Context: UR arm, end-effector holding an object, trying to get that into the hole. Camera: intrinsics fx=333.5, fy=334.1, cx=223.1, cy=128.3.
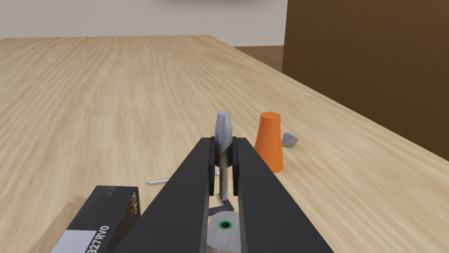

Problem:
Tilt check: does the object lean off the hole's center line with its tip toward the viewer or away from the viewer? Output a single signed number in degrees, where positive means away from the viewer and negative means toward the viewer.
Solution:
1
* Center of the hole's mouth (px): (225, 225)
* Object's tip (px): (223, 198)
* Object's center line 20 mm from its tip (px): (223, 159)
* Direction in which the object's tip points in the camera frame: [0.00, 0.91, 0.41]
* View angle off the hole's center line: 51°
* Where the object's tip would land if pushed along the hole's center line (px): (223, 224)
